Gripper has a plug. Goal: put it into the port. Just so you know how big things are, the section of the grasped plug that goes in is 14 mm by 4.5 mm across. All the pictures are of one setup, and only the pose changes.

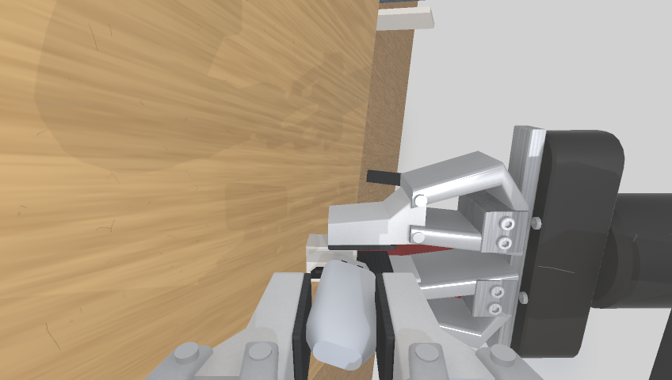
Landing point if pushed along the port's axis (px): [351, 263]
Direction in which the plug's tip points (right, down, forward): [0.11, -0.26, 0.96]

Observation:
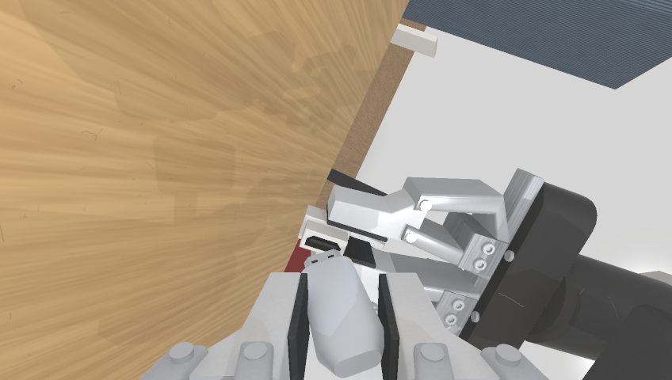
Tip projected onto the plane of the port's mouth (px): [323, 244]
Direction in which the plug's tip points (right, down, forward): [-0.22, -0.37, 0.90]

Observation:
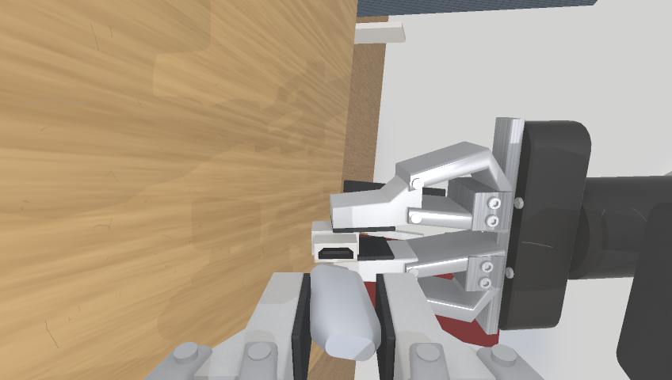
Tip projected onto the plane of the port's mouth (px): [333, 255]
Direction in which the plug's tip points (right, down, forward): [-0.09, -0.16, 0.98]

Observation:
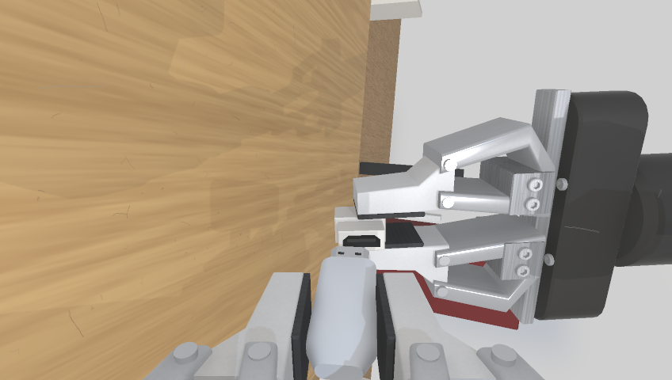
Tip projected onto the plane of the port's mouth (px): [349, 243]
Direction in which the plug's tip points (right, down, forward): [0.10, -0.47, 0.87]

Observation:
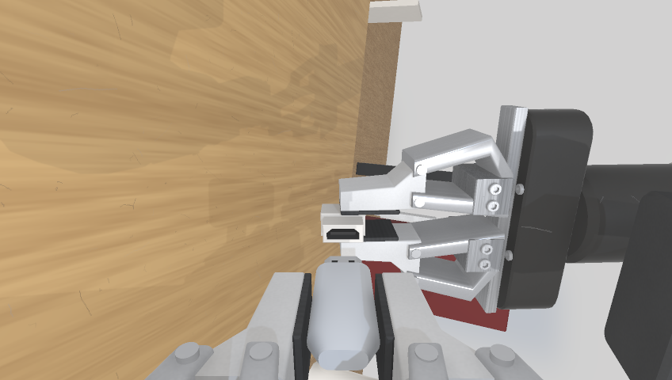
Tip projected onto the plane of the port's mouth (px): [343, 234]
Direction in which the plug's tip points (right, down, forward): [0.02, -0.31, 0.95]

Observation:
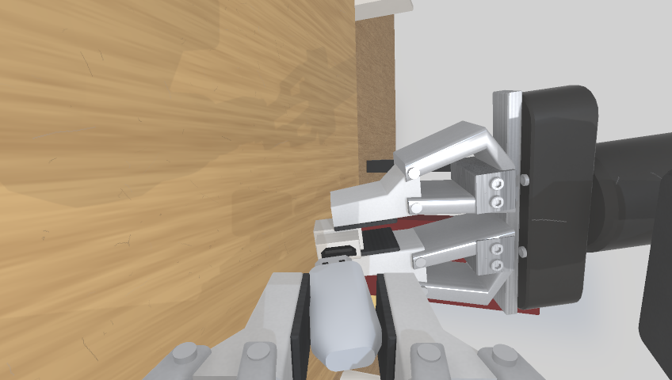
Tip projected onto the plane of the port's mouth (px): [334, 246]
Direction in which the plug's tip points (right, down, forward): [-0.09, -0.30, 0.95]

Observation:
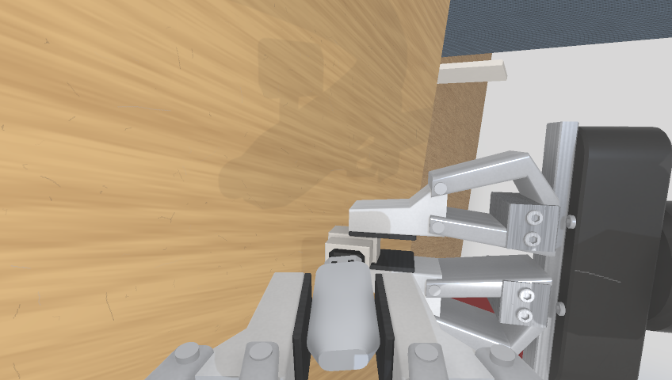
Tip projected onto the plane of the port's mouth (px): [346, 255]
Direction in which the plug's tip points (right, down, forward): [0.02, -0.31, 0.95]

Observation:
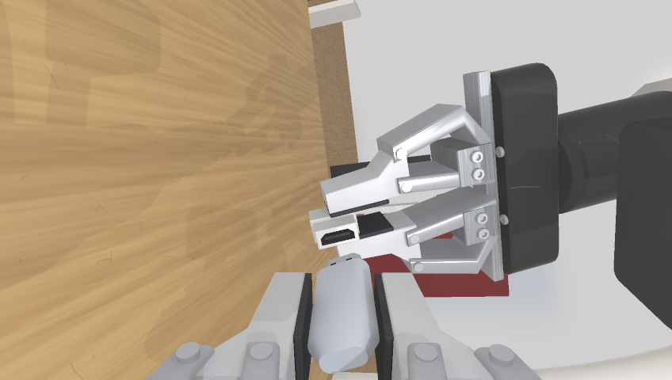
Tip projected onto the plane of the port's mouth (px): [337, 240]
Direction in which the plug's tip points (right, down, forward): [0.02, -0.31, 0.95]
